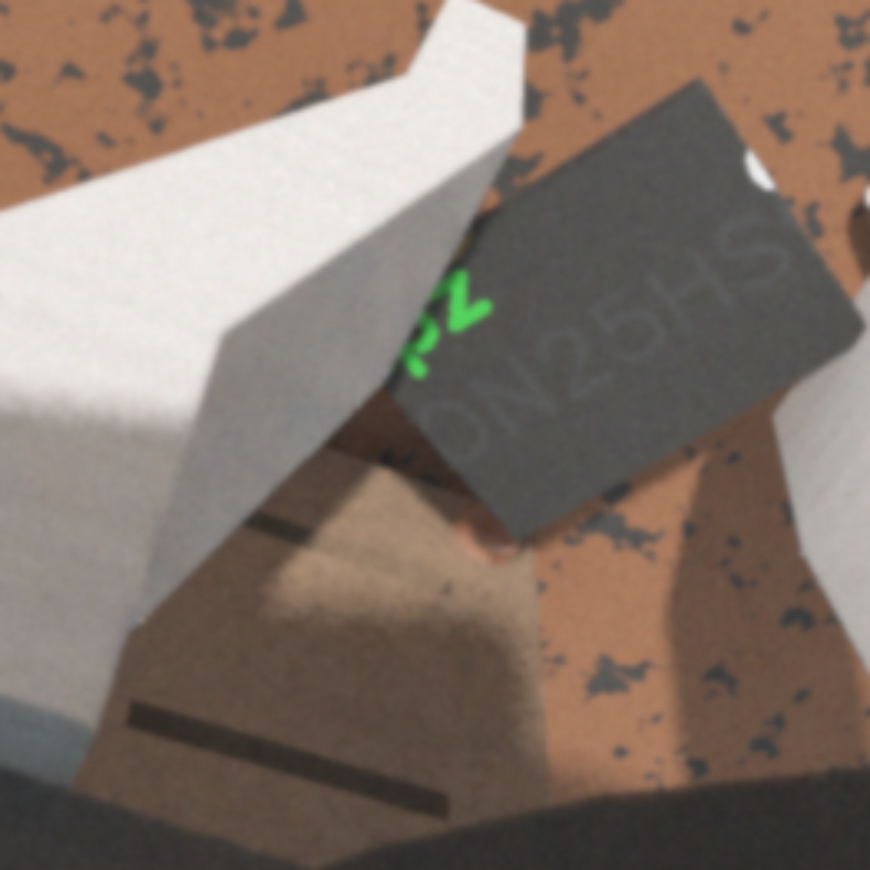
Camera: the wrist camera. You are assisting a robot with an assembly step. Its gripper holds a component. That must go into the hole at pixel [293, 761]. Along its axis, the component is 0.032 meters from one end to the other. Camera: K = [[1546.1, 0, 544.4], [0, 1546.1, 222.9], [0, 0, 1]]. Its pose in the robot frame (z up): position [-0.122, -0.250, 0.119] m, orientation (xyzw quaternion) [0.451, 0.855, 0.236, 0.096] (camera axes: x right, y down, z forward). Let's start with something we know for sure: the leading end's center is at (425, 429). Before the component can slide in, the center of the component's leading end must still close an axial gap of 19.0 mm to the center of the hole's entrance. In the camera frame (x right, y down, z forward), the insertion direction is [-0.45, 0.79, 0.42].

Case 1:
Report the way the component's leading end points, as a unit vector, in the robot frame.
[0.93, -0.36, 0.03]

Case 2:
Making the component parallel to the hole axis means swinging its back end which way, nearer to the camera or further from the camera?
Nearer
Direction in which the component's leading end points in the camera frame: [-0.83, 0.52, 0.21]
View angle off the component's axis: 70.0 degrees

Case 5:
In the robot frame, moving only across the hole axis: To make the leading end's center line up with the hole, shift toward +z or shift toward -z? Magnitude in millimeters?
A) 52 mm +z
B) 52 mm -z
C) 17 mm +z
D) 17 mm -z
C
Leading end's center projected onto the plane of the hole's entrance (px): (327, 602)

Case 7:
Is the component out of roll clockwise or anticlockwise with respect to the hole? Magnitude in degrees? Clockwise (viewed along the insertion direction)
Clockwise, 2.7 degrees

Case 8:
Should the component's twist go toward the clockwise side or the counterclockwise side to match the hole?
counterclockwise

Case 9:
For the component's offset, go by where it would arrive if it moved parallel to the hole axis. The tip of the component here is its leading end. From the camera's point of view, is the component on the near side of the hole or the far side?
The far side.

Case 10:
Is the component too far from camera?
Yes

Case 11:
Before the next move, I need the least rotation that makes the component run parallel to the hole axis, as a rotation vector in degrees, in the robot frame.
[0, 2, 30]

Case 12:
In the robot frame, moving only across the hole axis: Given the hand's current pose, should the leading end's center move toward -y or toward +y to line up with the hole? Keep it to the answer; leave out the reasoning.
-y

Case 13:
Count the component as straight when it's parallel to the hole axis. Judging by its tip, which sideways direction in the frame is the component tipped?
Left

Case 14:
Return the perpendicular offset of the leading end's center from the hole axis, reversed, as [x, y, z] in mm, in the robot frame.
[0.2, -1.3, 16.6]
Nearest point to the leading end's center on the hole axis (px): (402, 575)
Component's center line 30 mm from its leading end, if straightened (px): (609, 103)
